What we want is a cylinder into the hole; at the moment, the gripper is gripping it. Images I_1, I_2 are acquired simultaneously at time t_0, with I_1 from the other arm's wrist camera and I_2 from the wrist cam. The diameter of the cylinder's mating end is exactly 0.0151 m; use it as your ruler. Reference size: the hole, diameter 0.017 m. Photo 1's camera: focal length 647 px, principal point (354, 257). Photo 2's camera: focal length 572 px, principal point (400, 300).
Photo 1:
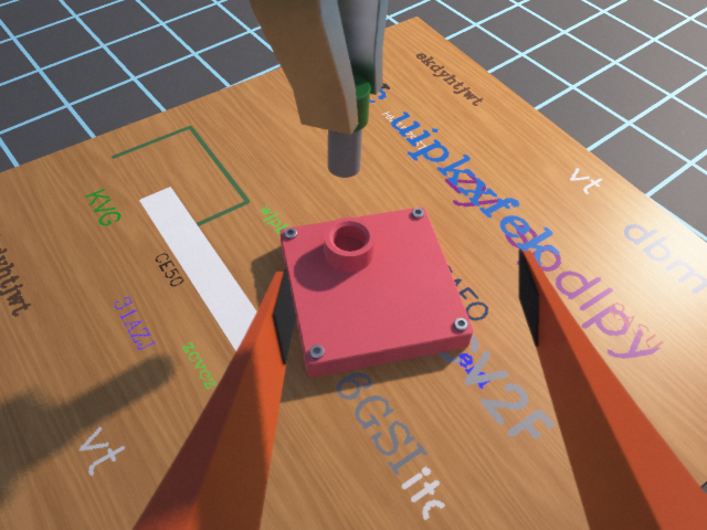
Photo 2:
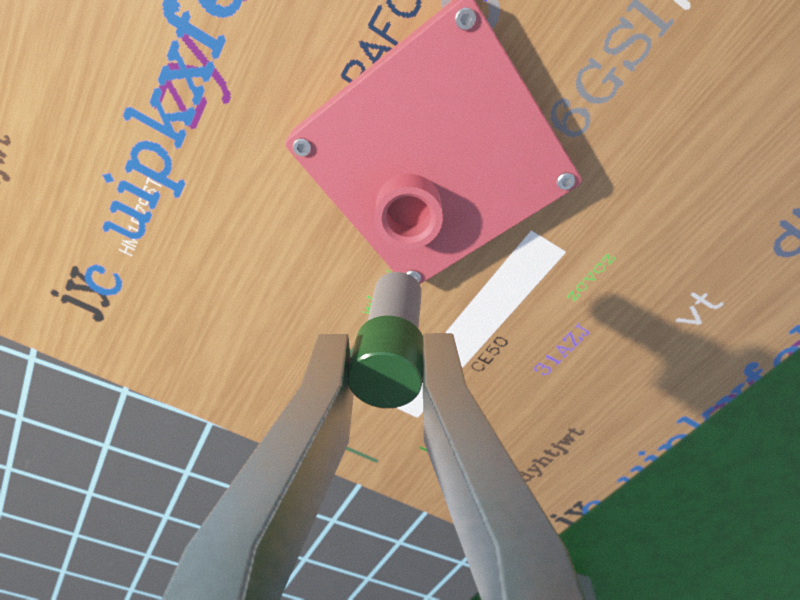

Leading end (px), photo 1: (344, 166)
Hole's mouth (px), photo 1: (349, 236)
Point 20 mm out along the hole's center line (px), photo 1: (350, 209)
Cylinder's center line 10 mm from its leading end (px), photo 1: (344, 149)
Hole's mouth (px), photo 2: (408, 218)
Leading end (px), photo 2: (398, 291)
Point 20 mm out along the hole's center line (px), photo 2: (408, 243)
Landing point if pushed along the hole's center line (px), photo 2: (400, 230)
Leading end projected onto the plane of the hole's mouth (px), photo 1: (343, 228)
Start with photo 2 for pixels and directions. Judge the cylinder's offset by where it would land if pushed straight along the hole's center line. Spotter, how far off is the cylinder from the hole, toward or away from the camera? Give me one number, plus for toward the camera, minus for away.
-5.0 mm
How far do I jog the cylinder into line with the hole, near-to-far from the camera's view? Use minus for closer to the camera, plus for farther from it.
-5.0 mm
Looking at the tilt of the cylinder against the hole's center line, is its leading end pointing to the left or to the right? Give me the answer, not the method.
Right
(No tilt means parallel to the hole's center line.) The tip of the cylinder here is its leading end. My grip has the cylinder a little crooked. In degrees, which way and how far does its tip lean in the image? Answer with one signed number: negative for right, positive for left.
-3.8°
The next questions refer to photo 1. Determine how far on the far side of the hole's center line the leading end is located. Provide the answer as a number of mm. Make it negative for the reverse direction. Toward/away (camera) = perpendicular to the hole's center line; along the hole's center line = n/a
4.9
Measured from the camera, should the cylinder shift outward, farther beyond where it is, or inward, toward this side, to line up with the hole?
Inward
